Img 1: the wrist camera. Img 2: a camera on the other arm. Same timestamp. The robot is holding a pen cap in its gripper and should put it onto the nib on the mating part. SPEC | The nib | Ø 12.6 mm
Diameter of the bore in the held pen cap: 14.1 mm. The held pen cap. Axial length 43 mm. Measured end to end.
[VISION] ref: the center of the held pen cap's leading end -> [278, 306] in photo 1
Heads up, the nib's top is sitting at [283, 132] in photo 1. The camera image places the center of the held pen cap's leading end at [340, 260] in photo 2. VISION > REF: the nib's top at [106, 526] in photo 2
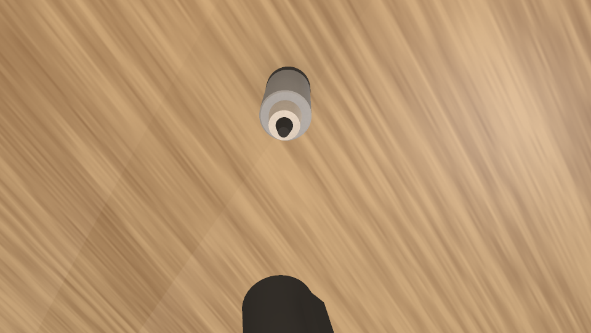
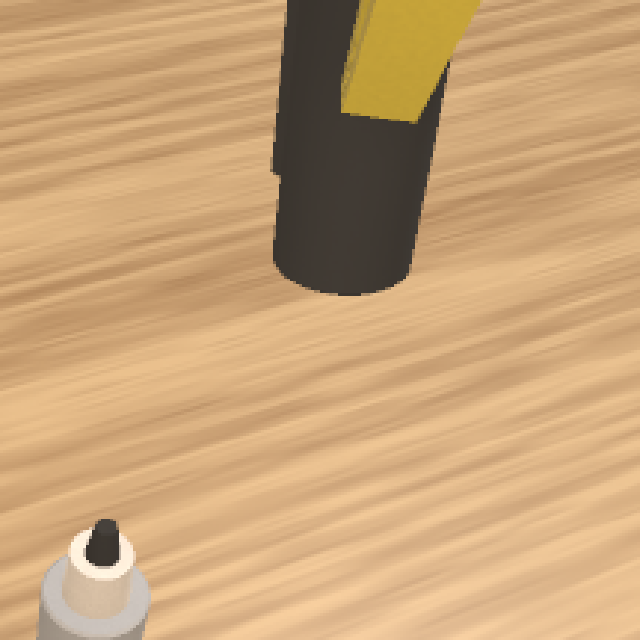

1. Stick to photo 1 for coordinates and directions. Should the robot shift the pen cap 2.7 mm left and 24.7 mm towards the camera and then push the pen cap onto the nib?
No. Tilt the pen cap's back end 8° left and 7° away from the camera, pivoting on its leading end. Then make that move, and guide it straight on.
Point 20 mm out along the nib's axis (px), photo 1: [281, 153]
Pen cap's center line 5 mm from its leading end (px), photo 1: [280, 318]
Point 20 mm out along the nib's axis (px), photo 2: [119, 445]
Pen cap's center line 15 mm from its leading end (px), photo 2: [357, 151]
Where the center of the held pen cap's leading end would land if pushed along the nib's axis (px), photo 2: [252, 544]
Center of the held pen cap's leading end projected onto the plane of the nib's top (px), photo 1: [285, 197]
